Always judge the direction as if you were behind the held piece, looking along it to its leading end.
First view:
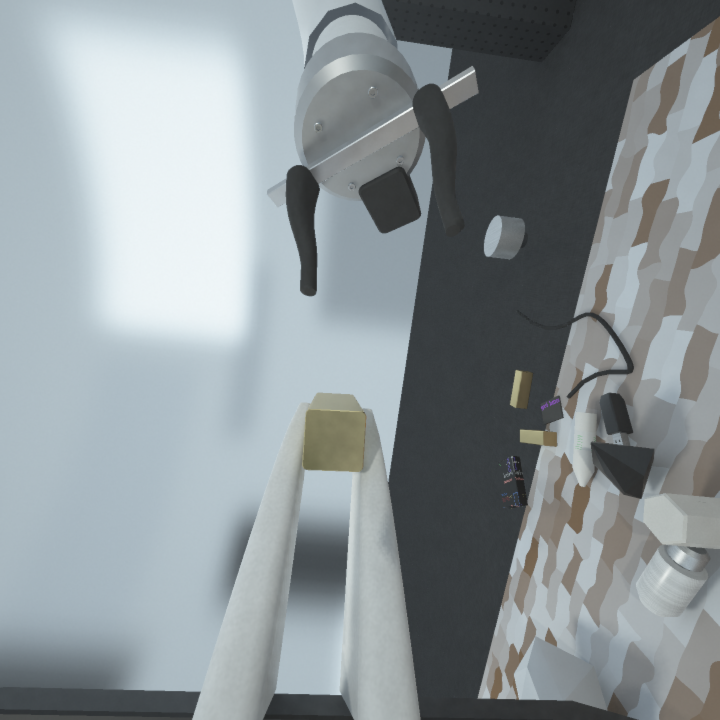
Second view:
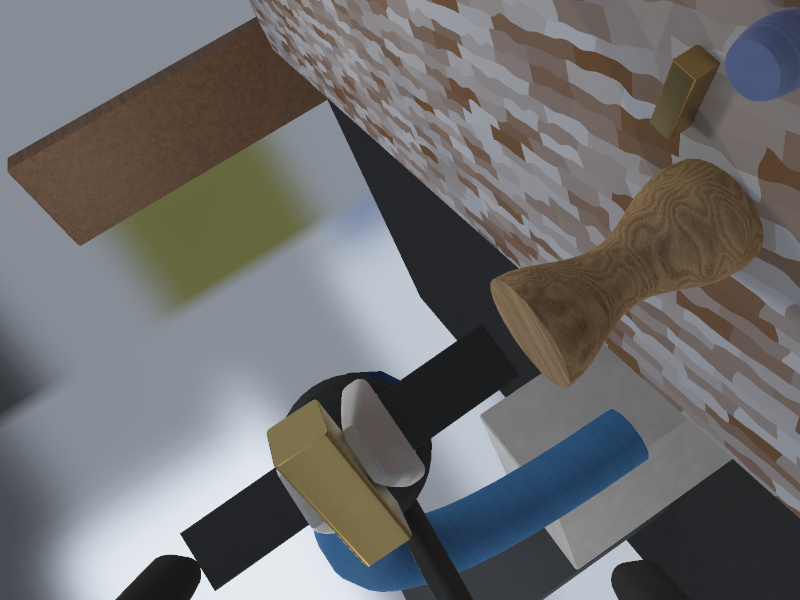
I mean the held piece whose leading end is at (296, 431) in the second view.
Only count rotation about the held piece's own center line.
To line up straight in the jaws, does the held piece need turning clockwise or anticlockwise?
Clockwise
